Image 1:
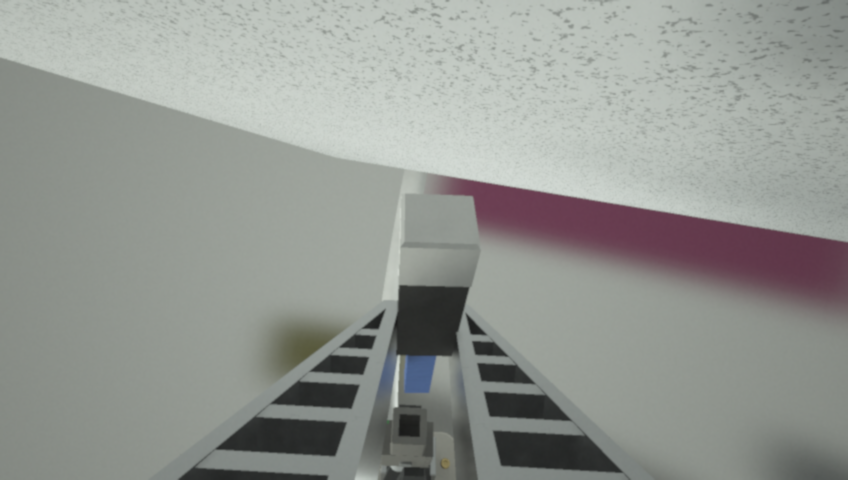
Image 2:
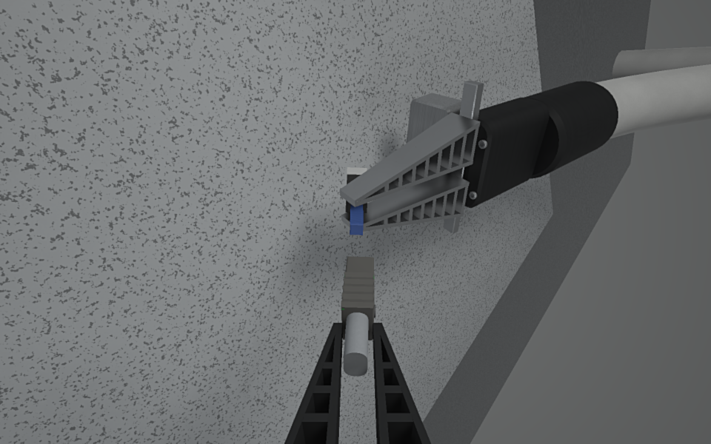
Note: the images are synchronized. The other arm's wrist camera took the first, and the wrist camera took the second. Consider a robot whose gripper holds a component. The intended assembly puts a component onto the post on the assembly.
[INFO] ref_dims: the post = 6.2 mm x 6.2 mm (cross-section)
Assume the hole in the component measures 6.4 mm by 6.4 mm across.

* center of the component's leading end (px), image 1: (409, 425)
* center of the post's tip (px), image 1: (416, 381)
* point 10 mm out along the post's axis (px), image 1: (414, 397)
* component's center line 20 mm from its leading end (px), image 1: (406, 443)
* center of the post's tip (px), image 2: (356, 230)
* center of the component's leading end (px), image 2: (360, 266)
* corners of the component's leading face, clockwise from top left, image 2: (346, 255), (374, 256), (373, 277), (347, 276)
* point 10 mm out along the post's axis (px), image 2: (356, 242)
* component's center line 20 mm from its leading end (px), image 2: (358, 303)
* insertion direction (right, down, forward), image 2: [0.00, -0.54, 0.84]
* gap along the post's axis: 27 mm
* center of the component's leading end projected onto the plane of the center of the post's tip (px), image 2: (360, 229)
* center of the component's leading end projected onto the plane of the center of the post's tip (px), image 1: (414, 387)
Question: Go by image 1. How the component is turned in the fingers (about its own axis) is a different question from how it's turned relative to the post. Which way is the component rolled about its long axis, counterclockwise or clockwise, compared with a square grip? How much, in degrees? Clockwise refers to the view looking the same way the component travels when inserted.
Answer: 0 degrees
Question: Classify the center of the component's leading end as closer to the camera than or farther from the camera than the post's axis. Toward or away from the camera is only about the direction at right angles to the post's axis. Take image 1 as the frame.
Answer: closer
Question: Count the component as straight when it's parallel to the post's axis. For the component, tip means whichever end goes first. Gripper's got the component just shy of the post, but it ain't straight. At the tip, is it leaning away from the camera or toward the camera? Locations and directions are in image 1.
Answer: Toward
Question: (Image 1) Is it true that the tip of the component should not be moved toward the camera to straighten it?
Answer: Yes
